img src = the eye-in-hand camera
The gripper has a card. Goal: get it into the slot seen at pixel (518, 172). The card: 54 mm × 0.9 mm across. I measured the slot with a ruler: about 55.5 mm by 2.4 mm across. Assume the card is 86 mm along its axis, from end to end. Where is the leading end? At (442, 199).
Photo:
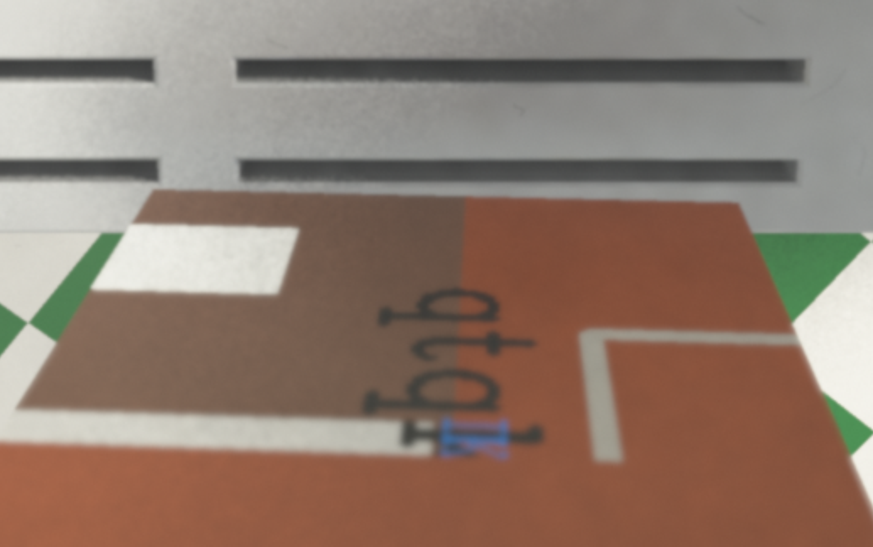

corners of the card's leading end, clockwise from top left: (168, 188), (722, 201), (722, 210), (168, 197)
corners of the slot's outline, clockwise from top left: (238, 161), (798, 161), (797, 183), (239, 183)
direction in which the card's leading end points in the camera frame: [0.06, -0.25, 0.97]
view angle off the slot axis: 21 degrees
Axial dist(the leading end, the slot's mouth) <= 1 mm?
no
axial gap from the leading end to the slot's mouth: 10 mm
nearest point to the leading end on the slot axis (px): (527, 210)
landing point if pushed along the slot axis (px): (439, 162)
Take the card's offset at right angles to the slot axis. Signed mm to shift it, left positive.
-8 mm
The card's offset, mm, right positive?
-8 mm
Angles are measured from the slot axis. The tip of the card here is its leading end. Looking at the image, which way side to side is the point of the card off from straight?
Right
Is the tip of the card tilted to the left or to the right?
The tip is tilted to the right.
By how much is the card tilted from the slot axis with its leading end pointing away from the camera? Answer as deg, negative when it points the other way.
1
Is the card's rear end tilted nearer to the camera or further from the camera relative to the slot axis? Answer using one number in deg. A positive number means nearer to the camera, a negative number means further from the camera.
1
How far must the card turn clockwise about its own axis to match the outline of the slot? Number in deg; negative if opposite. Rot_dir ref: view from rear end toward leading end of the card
0
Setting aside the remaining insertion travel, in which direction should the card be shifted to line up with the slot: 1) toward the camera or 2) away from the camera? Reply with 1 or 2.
2
